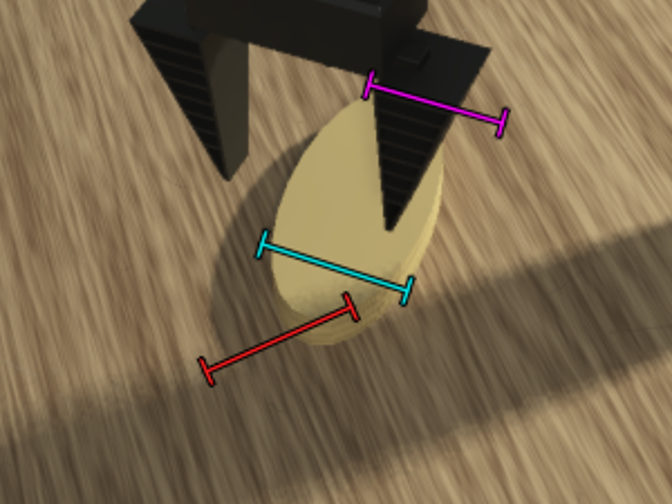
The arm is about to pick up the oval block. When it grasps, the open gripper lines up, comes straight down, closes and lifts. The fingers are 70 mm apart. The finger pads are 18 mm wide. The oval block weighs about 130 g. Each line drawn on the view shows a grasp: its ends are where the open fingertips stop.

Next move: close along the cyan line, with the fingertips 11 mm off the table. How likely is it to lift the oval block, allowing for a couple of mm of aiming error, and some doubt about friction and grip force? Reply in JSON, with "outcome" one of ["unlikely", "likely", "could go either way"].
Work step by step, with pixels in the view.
Open fingertips: [262, 244] and [407, 290]
Way in: clear.
The fingers overlap it by 7 mm from their tips.
Width at the pads: 61 mm
Once gripped, the pads press on it about 10° from head-on.
Weight: about 130 g
Center of mass: [359, 209], 38 mm horizontally from the middle of where it's gripped
The pads can hold that.
Answer: {"outcome": "likely"}
